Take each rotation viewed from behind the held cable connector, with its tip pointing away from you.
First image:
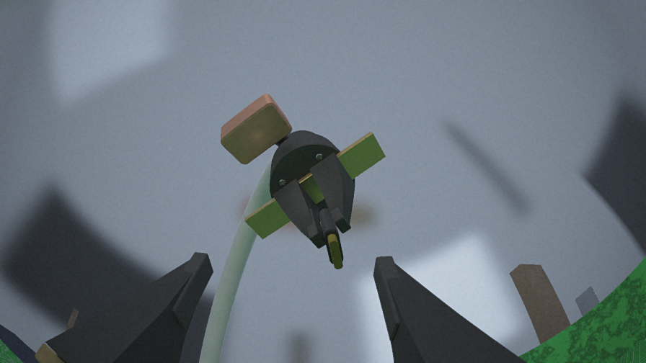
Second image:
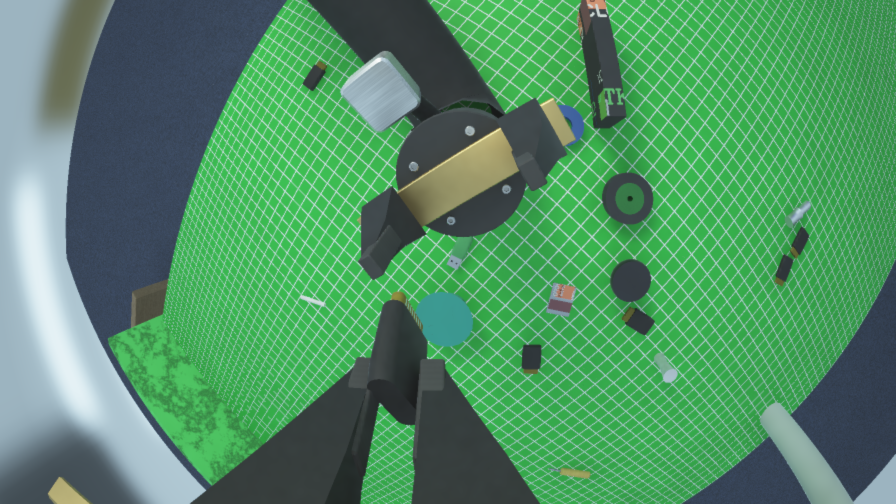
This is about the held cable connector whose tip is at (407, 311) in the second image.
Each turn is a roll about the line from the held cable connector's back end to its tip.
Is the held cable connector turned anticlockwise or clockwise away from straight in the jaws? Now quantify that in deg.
22° anticlockwise
